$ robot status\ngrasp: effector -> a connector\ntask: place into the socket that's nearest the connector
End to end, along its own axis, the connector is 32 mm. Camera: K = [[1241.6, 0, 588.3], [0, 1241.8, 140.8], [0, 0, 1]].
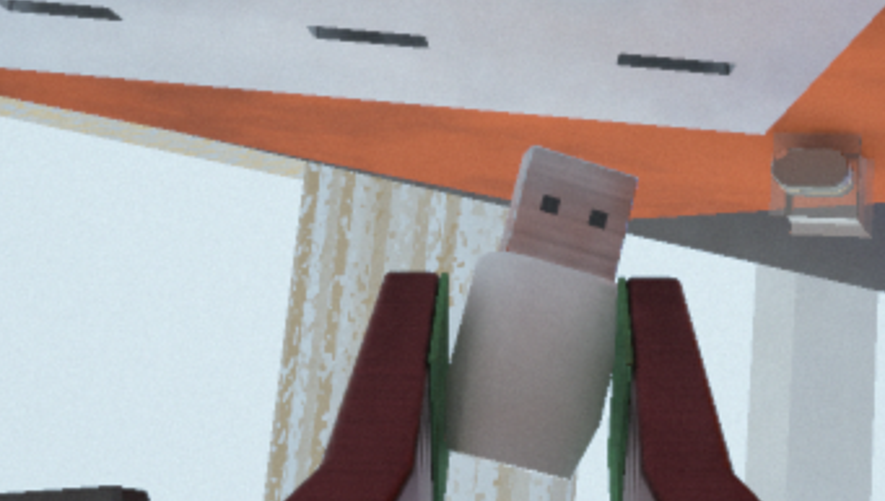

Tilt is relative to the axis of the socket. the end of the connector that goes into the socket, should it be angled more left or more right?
left
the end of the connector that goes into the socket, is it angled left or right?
right
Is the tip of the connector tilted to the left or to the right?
The tip is tilted to the right.
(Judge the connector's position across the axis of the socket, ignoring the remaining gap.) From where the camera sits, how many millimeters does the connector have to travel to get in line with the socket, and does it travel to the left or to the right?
9.3 mm, to the right
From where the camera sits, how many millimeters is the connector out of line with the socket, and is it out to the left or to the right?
9.3 mm, to the left
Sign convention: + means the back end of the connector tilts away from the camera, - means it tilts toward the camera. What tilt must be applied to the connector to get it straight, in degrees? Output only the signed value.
+6
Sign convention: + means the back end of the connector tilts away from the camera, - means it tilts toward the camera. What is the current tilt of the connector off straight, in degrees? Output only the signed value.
-6
